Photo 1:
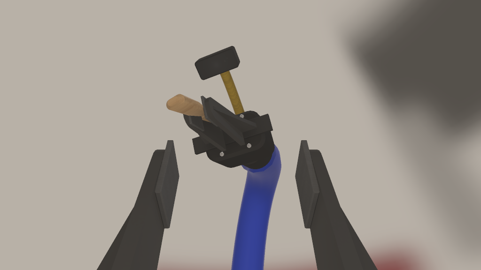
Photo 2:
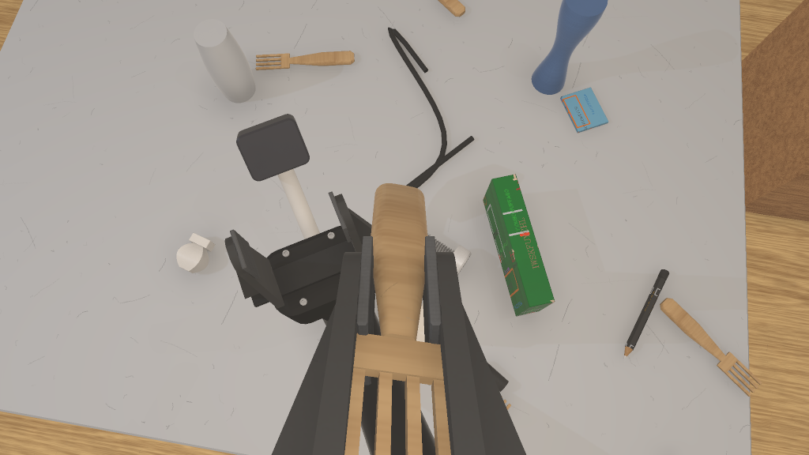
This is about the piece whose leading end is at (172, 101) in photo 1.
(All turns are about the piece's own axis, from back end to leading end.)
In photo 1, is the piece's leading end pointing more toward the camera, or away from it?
toward
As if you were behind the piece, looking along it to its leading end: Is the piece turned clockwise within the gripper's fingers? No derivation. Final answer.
yes
